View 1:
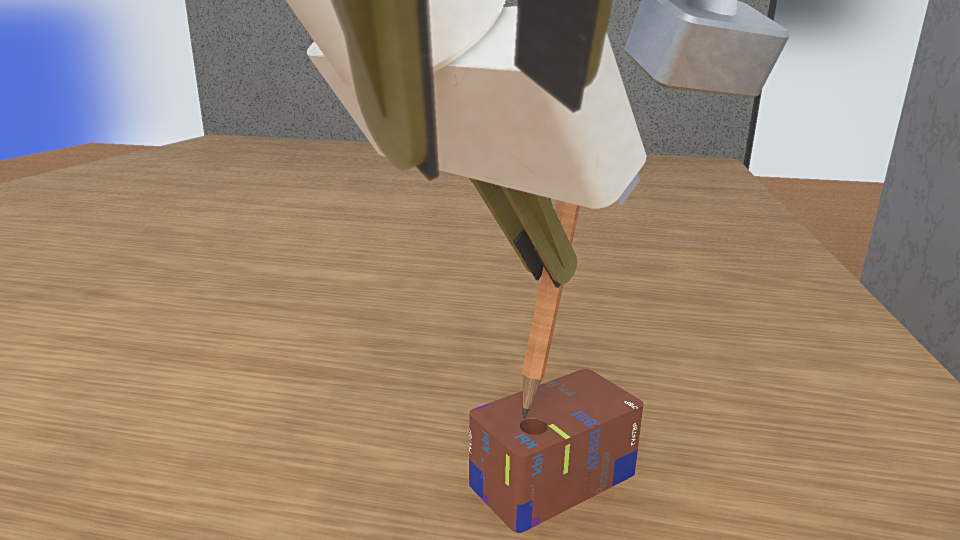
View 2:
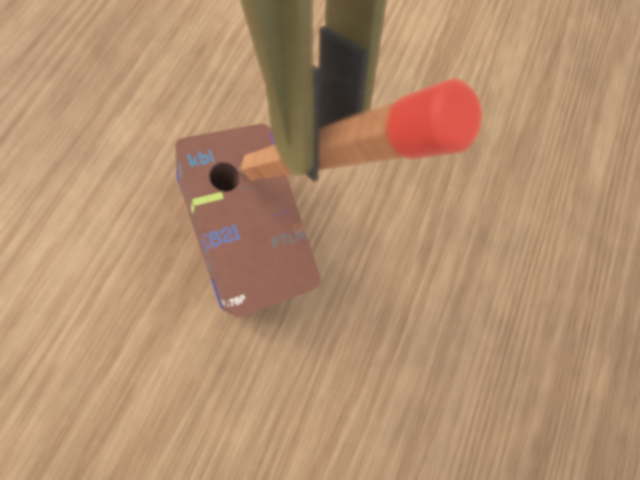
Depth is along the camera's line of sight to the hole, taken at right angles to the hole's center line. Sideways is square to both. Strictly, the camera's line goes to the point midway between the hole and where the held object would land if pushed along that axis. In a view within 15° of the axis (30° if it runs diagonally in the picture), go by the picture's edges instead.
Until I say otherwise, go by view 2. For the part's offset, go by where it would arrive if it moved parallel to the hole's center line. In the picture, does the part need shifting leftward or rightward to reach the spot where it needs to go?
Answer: It needs shifting leftward.
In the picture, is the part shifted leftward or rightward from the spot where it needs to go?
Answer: It's shifted rightward.
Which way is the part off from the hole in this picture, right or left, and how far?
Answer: Right, 3.7 mm
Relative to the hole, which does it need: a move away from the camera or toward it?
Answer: toward
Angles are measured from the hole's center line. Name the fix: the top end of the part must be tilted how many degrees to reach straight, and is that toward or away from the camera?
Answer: 9 degrees away from the camera
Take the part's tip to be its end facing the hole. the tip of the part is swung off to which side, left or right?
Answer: left
